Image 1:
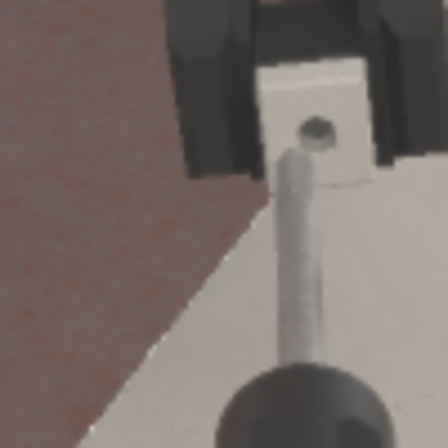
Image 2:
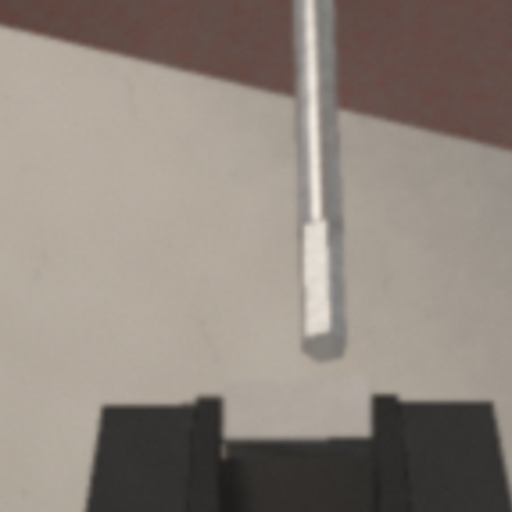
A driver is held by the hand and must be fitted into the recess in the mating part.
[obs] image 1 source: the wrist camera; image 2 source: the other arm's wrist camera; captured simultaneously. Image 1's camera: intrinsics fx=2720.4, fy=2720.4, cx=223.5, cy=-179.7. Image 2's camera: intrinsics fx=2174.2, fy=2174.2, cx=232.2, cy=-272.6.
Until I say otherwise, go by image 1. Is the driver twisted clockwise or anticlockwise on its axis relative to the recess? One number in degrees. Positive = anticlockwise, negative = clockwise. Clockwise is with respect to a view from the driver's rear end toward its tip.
13
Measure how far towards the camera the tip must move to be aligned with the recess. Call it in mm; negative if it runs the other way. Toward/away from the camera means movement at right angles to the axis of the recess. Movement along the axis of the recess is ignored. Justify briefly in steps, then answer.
Image 1: tip at (295, 164), recess at (317, 136)
Image 2: tip at (324, 349), recess at (297, 424)
Let g be the gap along the axis, d the offset away from image 1's camera, and s the offset to the right in image 1
s ≈ -1.8 mm
In image 1 it looks 2.1 mm out along the axis: 0.34 g + 0.94 d + 0.01 s = 2.1
In image 2 it looks 4.7 mm out along the axis: 0.77 g - 0.63 d - 0.04 s = 4.7
Solving: g = 6.1 mm, d = 0.1 mm
Answer: 0.1
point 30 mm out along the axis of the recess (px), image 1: (326, 284)
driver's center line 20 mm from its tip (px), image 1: (299, 264)
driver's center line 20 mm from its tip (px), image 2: (317, 135)
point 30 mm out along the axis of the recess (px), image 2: (291, 99)
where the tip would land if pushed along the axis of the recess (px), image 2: (326, 423)
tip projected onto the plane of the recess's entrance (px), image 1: (294, 138)
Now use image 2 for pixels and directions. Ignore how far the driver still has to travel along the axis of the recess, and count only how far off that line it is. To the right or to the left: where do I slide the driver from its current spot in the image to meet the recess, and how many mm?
To the left, 1.8 mm
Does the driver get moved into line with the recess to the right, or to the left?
left
